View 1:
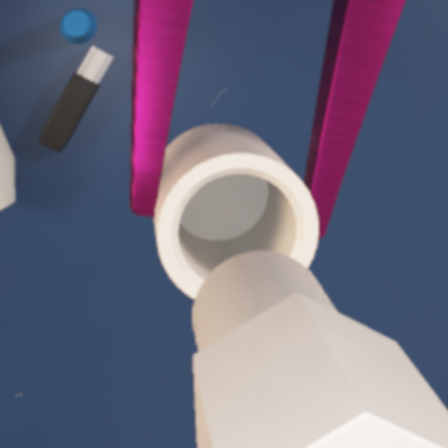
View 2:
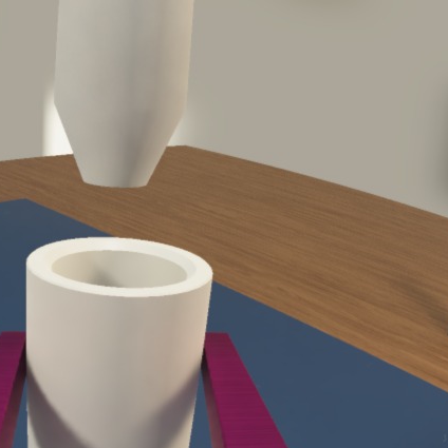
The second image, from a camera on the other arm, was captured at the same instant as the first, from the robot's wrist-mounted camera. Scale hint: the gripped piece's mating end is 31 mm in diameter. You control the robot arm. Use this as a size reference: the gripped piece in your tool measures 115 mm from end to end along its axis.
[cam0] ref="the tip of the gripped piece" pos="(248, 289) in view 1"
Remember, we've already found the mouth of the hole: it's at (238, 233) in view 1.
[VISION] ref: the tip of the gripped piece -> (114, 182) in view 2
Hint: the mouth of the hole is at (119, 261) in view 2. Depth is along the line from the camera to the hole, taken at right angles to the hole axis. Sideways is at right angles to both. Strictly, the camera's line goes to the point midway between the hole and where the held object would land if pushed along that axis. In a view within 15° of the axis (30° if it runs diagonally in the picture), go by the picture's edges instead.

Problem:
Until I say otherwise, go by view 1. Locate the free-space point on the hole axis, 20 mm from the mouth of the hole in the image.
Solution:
(248, 254)
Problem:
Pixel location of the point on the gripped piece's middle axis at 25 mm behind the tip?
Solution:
(263, 324)
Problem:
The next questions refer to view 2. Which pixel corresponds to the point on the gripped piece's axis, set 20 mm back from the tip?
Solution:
(120, 99)
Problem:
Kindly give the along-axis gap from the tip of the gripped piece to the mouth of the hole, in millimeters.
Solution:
16.9 mm
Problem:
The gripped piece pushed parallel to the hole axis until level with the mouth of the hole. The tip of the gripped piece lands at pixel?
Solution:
(110, 249)
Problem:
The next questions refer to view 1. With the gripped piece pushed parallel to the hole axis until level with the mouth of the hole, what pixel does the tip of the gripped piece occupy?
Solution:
(240, 270)
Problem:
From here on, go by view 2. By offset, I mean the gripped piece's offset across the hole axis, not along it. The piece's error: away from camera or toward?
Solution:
Away from the camera.
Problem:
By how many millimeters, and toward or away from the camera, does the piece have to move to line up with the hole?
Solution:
9.9 mm toward the camera.
